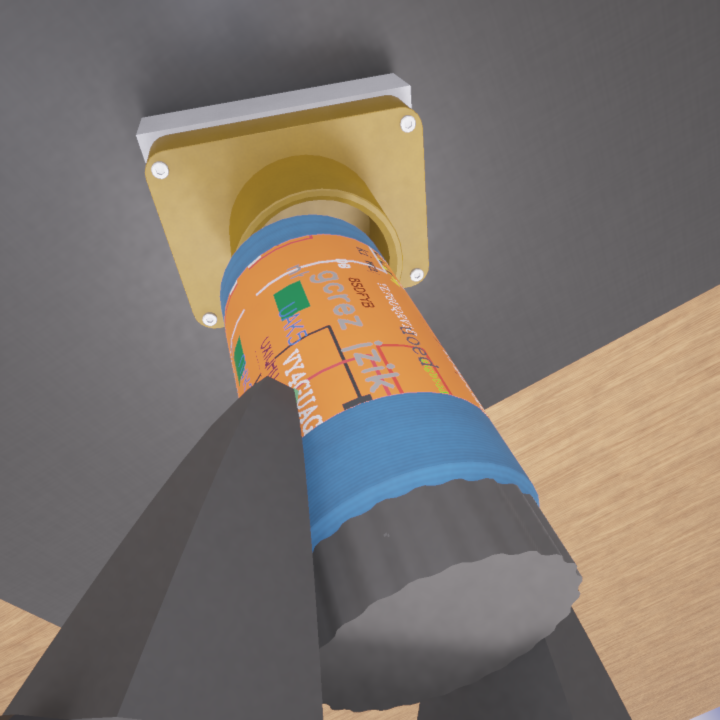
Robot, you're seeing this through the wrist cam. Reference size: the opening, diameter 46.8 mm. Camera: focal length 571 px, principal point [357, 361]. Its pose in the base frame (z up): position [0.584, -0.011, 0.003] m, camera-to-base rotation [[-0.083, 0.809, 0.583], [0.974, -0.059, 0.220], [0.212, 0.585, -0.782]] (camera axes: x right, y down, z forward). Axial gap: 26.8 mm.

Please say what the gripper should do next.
Swing the grasped container's back end 4° left and 4° closer to the camera, pivoting on its leading end. Shift the grasped container 6.0 mm right and 11.8 mm farther from the camera. Then slide it straight in.

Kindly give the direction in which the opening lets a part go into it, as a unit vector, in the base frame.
[0.00, 0.00, -1.00]

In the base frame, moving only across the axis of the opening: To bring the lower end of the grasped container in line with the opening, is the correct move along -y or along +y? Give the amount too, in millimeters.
+y, 9.3 mm

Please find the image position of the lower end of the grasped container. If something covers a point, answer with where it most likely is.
[303, 289]

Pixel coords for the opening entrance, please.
[320, 273]

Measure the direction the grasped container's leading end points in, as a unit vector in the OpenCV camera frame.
[-0.29, -0.62, 0.73]

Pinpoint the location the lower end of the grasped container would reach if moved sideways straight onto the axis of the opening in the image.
[335, 317]
